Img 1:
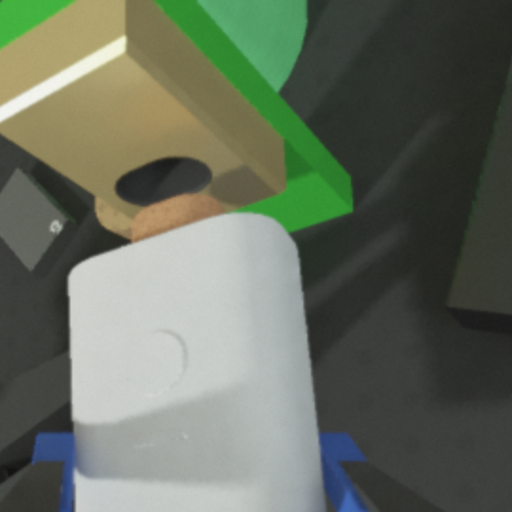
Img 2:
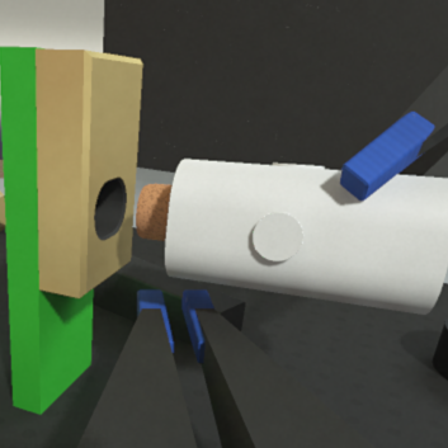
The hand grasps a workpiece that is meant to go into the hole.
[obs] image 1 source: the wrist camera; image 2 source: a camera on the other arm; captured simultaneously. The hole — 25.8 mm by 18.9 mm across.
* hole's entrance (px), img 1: [162, 182]
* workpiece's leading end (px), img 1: [176, 217]
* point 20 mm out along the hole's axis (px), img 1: [164, 250]
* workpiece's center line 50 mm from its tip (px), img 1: [189, 395]
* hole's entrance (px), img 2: [111, 208]
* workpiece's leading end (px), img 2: [146, 210]
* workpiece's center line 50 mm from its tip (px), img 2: [296, 226]
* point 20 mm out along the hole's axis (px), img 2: [165, 216]
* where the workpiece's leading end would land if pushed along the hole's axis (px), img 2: [116, 206]
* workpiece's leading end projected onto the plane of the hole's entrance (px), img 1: [175, 177]
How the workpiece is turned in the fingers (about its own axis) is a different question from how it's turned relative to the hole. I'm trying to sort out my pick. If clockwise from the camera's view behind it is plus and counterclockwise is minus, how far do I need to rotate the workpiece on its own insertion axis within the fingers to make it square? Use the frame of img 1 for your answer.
31°
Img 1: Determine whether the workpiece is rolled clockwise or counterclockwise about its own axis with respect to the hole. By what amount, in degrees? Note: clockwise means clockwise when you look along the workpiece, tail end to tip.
clockwise, 7 degrees
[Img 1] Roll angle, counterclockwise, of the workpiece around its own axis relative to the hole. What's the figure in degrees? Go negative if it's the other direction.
-7
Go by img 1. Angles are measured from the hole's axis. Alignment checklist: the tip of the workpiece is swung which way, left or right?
left
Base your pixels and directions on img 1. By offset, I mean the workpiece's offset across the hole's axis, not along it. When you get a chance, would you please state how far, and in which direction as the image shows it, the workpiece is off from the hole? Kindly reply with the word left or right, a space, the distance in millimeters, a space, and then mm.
right 4 mm
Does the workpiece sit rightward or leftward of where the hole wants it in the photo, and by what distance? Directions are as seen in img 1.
Rightward, 4 mm
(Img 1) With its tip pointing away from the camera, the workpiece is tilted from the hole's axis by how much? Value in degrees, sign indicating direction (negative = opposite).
2
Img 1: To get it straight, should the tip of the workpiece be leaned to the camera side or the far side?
Lean it 2° to the camera side.
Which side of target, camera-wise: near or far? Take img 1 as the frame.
Near.
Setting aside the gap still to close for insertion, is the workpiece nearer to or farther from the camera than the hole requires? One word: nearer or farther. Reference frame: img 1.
nearer
